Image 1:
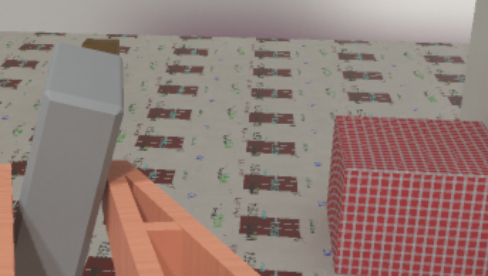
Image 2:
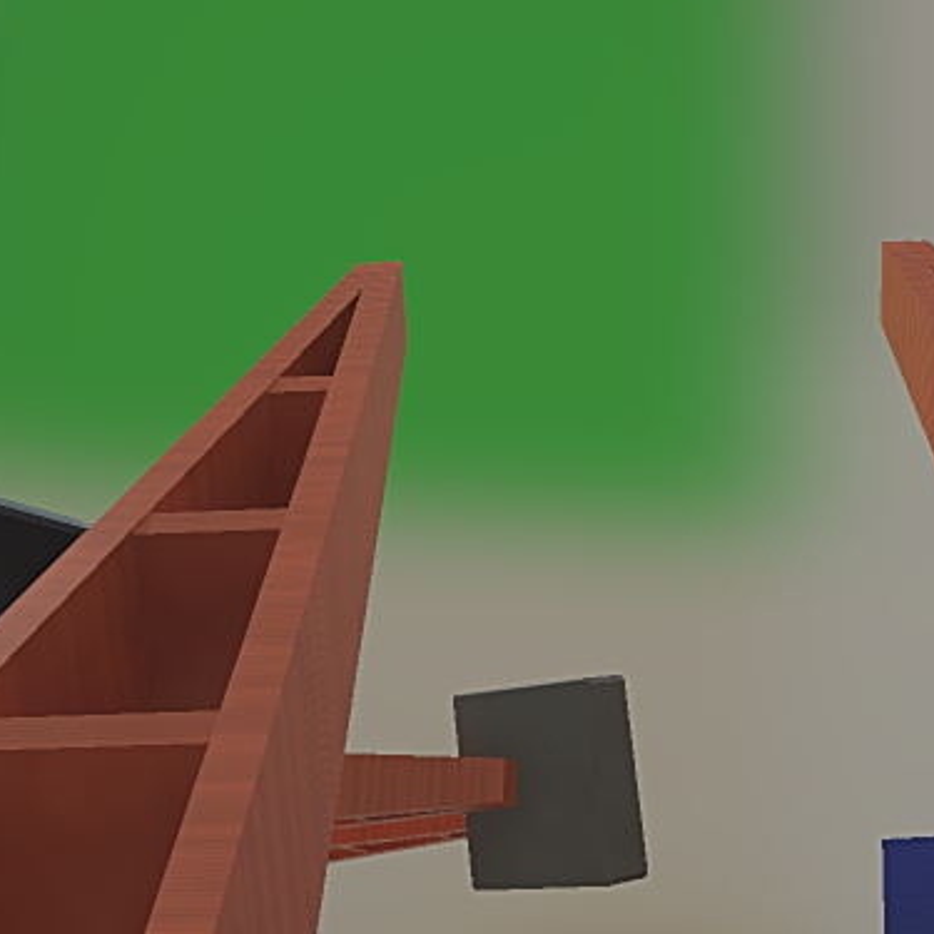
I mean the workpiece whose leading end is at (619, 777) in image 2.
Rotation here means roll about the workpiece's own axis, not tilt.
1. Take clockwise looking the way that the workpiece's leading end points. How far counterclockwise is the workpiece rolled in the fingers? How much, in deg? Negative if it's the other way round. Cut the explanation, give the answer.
-14
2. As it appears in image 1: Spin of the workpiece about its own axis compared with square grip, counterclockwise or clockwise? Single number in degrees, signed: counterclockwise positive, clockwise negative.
-14
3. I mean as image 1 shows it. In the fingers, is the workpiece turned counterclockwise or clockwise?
Clockwise
